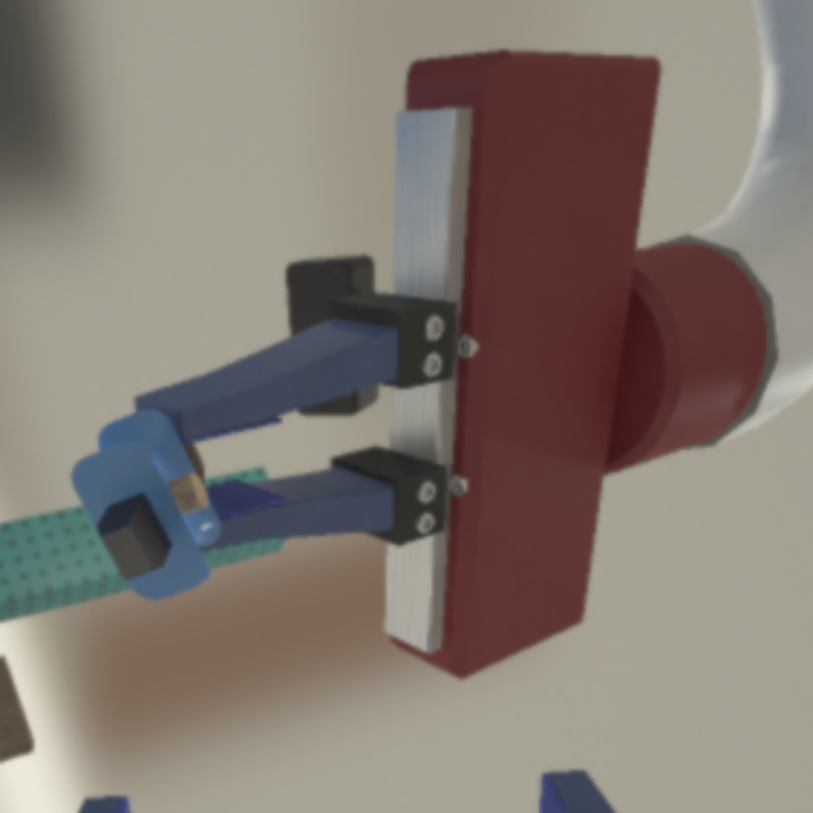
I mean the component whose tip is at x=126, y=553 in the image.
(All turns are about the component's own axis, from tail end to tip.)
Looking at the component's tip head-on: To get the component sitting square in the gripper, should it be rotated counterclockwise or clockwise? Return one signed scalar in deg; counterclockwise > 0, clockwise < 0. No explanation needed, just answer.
-21
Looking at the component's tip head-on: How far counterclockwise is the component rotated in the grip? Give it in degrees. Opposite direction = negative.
21
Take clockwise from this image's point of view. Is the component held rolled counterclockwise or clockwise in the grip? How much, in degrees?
Counterclockwise, 21°
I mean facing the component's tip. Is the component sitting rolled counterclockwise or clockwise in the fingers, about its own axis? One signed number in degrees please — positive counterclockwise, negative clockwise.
21
